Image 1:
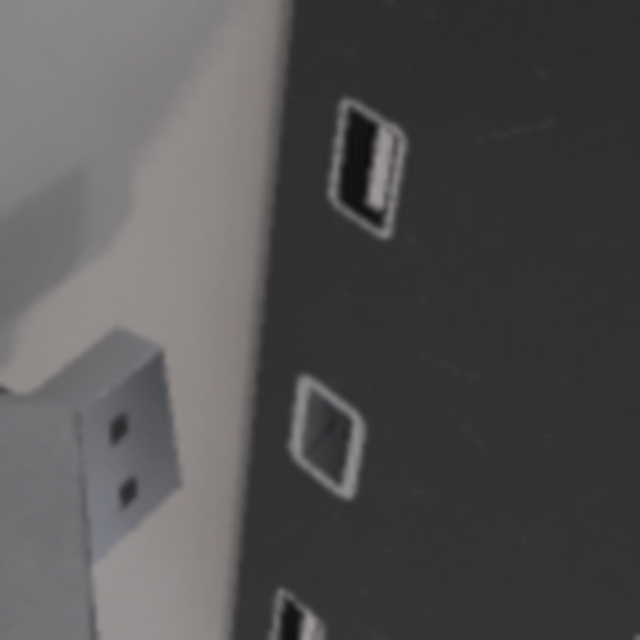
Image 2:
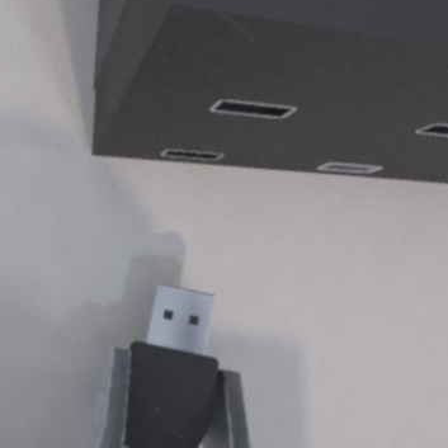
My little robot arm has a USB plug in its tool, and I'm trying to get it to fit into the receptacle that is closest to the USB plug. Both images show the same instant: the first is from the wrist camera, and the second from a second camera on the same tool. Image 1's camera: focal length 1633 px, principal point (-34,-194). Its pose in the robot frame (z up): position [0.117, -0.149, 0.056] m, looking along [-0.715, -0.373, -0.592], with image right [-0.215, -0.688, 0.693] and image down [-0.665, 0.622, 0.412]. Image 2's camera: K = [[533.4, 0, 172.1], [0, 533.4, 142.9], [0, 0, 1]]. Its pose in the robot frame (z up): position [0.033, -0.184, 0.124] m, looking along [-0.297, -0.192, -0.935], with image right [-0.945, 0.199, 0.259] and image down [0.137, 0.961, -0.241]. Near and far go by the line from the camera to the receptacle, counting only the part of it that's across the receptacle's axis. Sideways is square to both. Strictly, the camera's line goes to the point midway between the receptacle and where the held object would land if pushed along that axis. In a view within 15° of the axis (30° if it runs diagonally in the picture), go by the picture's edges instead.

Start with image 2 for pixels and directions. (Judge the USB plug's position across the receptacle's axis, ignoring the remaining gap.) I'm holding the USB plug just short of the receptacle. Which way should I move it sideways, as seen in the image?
Right.
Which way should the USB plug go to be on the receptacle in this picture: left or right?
right
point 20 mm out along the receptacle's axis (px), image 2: (191,244)
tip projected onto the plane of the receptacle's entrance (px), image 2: (188,152)
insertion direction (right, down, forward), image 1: [0.72, -0.46, 0.53]
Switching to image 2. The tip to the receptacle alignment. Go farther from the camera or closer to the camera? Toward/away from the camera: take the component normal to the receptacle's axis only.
farther
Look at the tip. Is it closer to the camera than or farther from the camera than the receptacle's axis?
closer
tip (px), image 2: (186,289)
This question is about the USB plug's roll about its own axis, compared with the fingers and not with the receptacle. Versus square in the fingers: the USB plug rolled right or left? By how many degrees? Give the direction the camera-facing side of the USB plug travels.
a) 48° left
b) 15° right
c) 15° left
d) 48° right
c
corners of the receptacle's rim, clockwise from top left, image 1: (347,101), (400,134), (384,234), (334,200)
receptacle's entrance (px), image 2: (192,154)
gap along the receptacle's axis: 30 mm
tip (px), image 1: (150,404)
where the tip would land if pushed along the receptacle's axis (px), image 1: (389,171)
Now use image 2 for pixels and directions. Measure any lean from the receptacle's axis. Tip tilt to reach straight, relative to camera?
4° toward the camera.
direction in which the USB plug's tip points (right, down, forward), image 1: [0.71, -0.30, 0.64]
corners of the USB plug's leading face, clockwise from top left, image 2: (157,283), (215,294), (215,295), (159,284)
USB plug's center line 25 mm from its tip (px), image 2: (162,420)
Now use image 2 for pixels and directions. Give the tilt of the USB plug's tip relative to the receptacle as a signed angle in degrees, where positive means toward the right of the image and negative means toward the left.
+10°
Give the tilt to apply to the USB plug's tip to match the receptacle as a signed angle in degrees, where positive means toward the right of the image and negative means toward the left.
-10°
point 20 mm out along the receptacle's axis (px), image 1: (212,318)
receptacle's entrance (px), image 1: (366,169)
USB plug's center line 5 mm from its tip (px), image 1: (105,442)
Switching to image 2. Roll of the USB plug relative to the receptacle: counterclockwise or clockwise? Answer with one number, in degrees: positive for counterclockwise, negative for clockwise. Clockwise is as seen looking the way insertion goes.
19
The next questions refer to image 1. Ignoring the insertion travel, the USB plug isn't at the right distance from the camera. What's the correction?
Move it farther from the camera.
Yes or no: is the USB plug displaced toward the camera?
Yes
